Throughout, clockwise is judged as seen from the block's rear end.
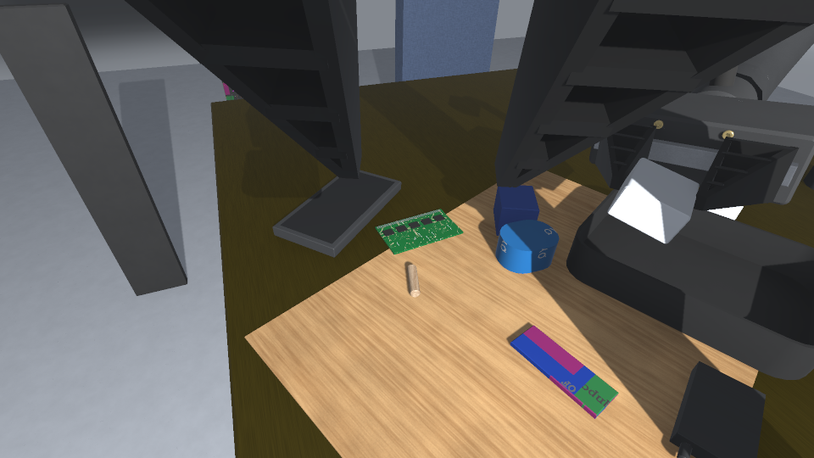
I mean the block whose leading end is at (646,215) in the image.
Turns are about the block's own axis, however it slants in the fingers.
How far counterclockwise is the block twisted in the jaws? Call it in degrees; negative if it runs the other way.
+19
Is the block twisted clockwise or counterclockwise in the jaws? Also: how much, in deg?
19° counterclockwise
